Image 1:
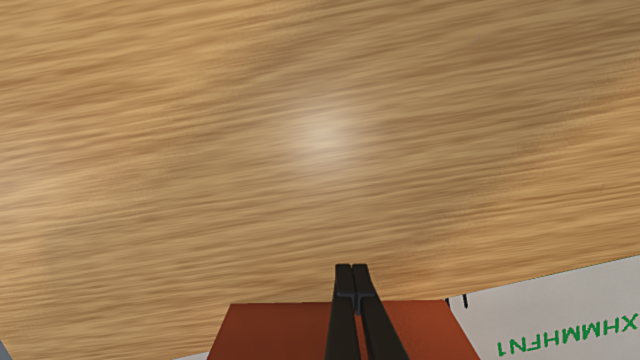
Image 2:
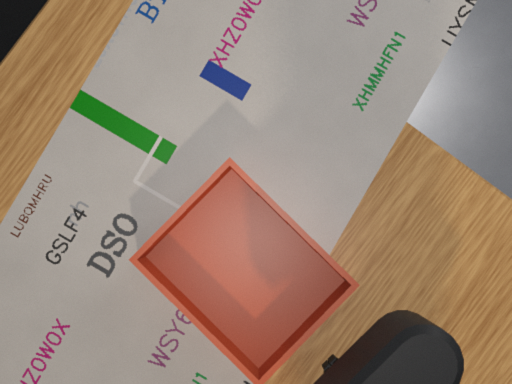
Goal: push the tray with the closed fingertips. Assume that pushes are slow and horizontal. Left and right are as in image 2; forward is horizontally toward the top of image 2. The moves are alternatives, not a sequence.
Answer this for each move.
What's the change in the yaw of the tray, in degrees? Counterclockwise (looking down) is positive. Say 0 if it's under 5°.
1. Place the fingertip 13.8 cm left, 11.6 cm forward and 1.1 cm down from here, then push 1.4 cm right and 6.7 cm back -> 21
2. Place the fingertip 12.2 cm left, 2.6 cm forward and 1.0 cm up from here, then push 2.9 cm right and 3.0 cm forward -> -9
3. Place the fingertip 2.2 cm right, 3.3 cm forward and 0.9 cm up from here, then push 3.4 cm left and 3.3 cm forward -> 12
